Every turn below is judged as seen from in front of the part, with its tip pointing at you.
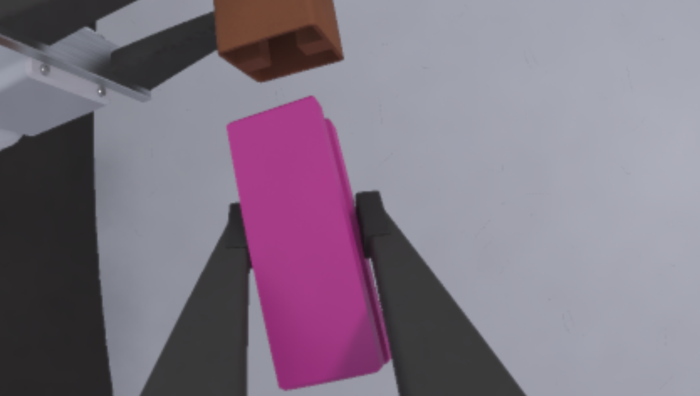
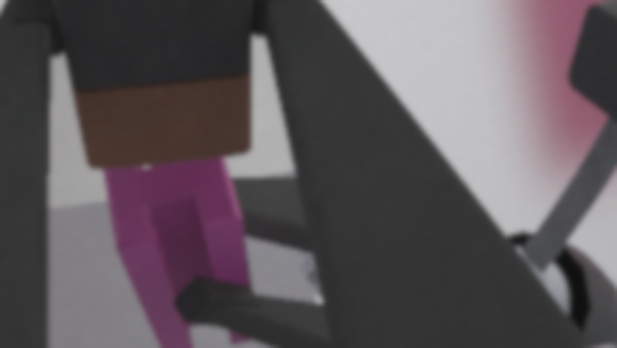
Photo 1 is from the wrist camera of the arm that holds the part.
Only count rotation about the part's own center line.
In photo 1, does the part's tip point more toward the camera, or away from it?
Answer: away

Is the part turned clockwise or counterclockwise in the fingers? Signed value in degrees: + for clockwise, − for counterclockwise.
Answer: 15
